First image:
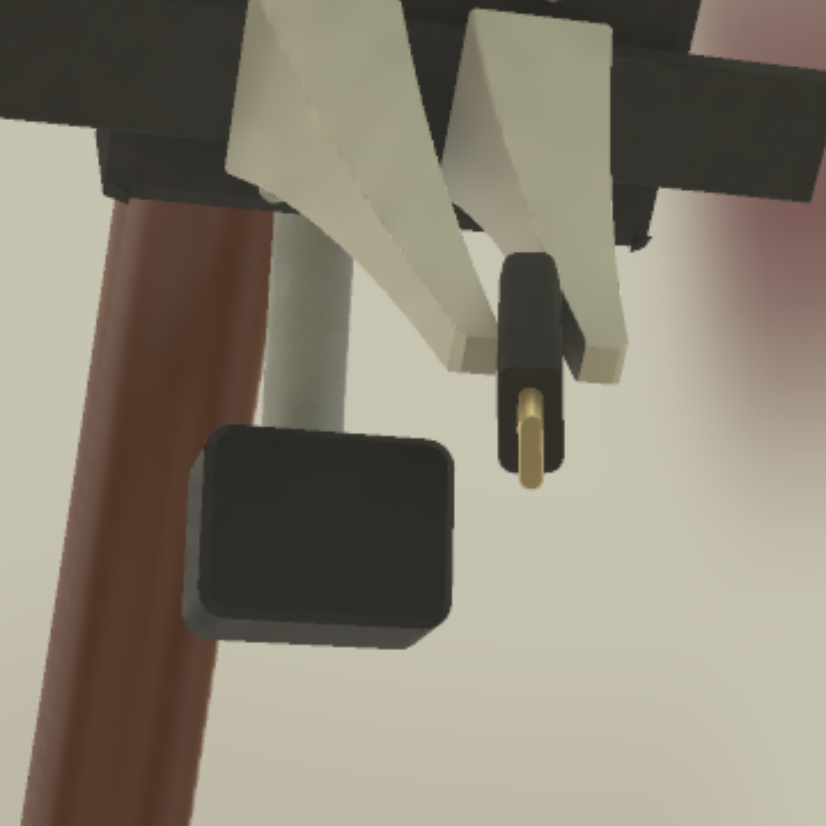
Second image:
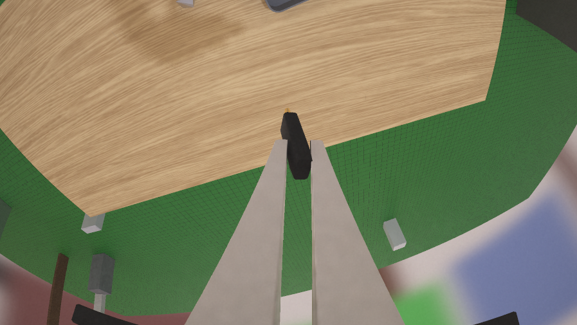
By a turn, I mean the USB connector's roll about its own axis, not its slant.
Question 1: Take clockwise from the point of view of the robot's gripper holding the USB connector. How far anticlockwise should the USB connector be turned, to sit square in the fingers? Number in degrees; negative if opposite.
11

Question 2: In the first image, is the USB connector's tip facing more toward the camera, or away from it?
toward

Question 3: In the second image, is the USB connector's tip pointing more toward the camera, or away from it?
away
